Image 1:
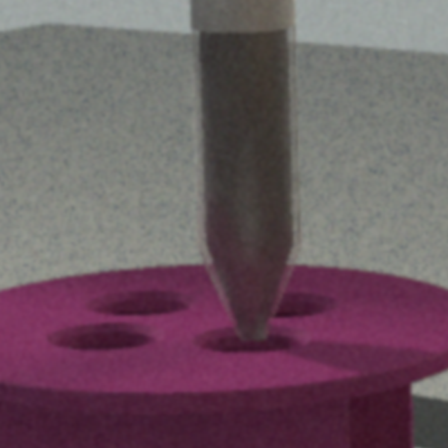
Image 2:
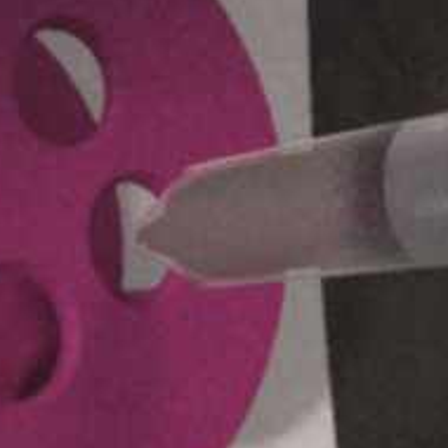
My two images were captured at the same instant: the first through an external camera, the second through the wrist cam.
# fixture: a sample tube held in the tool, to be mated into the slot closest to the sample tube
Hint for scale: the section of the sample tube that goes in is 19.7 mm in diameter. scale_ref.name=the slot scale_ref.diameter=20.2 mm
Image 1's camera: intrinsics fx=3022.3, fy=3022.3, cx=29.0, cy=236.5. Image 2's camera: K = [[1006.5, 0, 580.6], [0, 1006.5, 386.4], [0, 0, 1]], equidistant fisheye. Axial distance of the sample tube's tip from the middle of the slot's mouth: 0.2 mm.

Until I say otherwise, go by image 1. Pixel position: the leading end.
x=252, y=337

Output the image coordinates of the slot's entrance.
x=251, y=338

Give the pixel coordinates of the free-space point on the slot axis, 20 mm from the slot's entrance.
x=247, y=237

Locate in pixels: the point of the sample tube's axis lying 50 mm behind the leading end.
x=244, y=80

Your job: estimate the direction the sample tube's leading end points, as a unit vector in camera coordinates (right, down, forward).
[0.04, 0.98, 0.20]

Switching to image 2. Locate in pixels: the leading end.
x=142, y=237

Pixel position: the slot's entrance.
x=141, y=238

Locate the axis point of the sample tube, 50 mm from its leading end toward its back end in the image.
x=368, y=200

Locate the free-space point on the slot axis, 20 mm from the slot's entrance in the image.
x=219, y=225

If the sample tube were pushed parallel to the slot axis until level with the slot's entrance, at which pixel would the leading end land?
x=141, y=237

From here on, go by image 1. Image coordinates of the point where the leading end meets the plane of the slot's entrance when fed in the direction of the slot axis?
x=252, y=338
